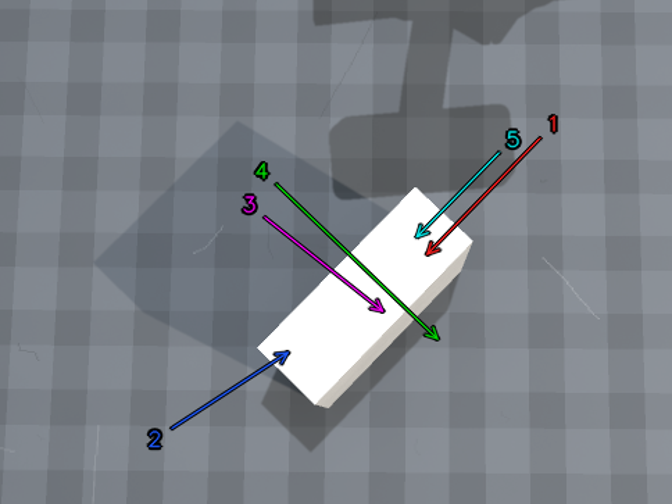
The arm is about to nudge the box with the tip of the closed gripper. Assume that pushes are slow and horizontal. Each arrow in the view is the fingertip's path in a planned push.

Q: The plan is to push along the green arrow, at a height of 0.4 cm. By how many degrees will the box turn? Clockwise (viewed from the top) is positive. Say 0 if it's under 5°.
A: 53
